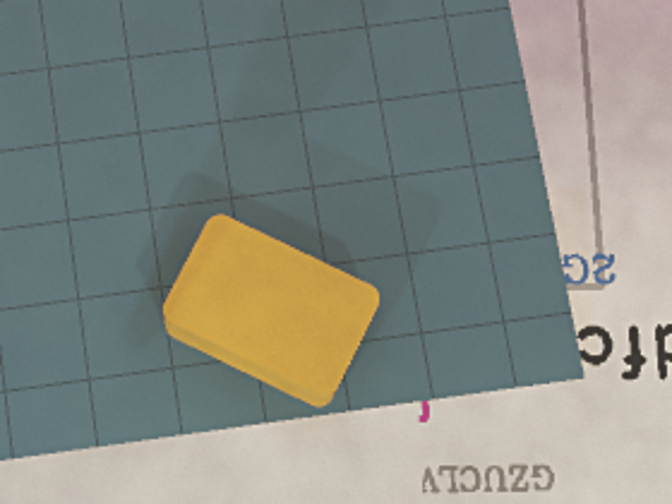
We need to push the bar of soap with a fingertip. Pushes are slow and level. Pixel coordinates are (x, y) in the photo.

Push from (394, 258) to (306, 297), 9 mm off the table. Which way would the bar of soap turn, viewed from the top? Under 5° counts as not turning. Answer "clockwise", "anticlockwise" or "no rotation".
clockwise
